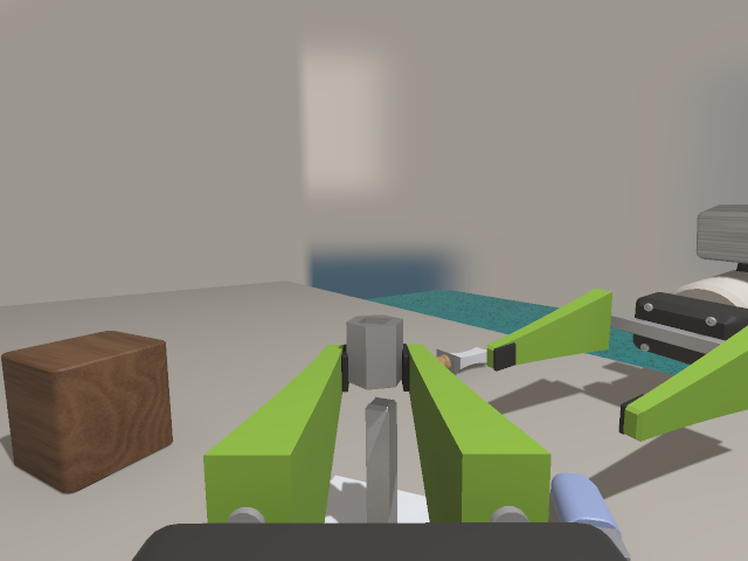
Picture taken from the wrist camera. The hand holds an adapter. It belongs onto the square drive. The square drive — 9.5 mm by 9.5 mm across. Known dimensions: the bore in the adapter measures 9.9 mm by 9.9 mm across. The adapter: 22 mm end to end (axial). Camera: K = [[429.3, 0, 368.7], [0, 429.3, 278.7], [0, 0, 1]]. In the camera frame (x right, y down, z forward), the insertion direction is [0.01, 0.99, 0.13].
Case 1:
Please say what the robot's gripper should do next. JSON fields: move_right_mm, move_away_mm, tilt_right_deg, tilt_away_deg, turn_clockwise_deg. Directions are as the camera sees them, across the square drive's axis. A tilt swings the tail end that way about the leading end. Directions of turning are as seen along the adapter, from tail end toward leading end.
{"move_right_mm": 2.0, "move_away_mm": 2.1, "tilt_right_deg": 0, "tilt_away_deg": 0, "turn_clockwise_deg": 4}
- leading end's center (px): (375, 379)
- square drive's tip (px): (381, 401)
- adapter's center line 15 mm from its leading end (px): (375, 339)
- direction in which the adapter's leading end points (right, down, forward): [0.01, 0.99, 0.13]
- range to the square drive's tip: 16.7 cm
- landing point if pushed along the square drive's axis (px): (375, 404)
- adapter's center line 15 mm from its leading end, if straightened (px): (375, 339)
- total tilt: 0°
